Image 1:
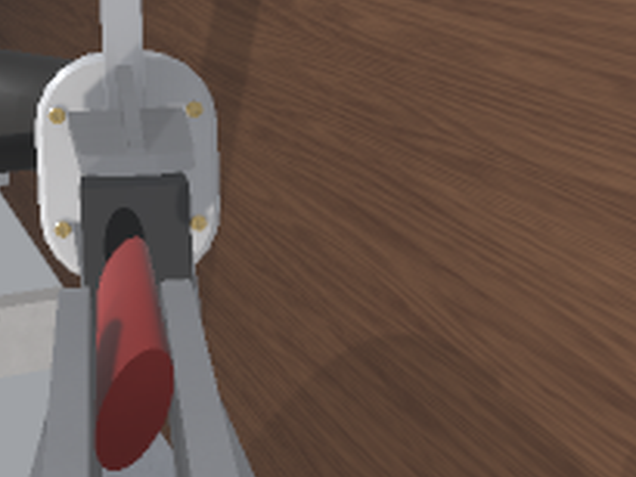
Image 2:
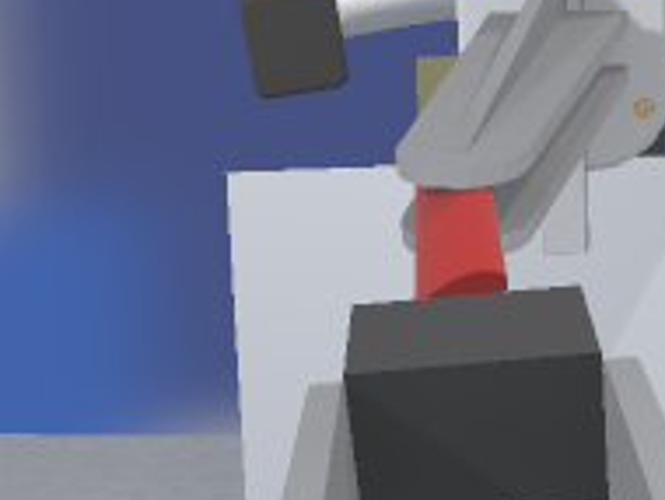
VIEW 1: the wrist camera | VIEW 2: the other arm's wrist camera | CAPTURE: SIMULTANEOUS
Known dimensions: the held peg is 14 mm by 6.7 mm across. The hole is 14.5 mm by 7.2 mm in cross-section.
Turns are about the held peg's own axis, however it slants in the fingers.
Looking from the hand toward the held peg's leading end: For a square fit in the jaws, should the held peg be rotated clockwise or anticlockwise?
anticlockwise
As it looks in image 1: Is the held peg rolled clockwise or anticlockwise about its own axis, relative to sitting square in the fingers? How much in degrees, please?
clockwise, 28 degrees
